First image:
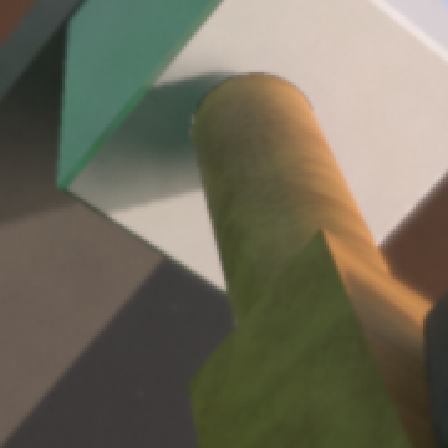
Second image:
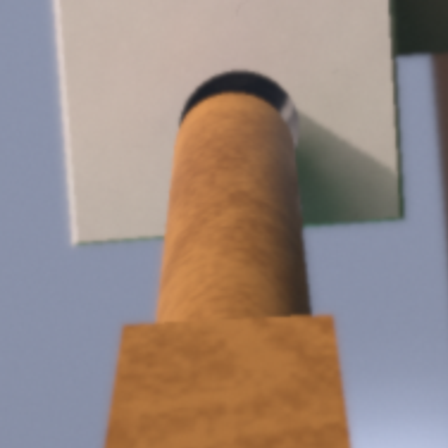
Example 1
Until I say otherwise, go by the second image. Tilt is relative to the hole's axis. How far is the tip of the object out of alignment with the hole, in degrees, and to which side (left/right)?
3 degrees, right
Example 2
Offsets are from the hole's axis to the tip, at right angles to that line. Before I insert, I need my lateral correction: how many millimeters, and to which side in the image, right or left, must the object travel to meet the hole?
1.0 mm, right
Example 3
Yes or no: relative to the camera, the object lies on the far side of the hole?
Yes
